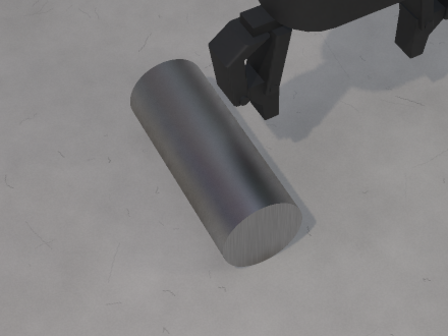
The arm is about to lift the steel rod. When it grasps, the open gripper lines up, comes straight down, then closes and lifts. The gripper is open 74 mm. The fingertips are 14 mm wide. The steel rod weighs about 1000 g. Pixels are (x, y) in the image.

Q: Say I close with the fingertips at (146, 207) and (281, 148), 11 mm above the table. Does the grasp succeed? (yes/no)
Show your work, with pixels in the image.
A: Way in: clear.
The fingers overlap it by 29 mm from their tips.
Width at the pads: 40 mm
Once gripped, the pads press on it head-on.
Weight: about 1000 g
Center of mass: (211, 158), 4 mm horizontally from the middle of where it's gripped
The pads can hold that.
Answer: yes
